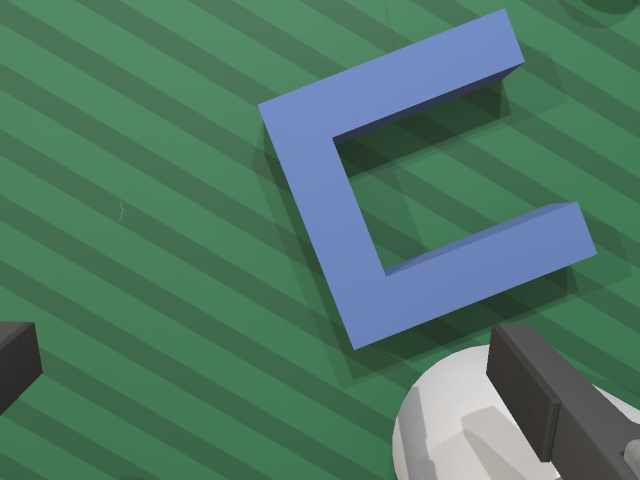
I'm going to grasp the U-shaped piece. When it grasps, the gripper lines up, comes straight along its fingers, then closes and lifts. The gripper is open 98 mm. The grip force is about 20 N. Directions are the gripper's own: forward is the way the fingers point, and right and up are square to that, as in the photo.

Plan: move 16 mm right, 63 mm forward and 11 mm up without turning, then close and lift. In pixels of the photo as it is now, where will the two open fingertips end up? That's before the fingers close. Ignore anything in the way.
[183, 225] and [474, 228]

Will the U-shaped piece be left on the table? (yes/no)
yes
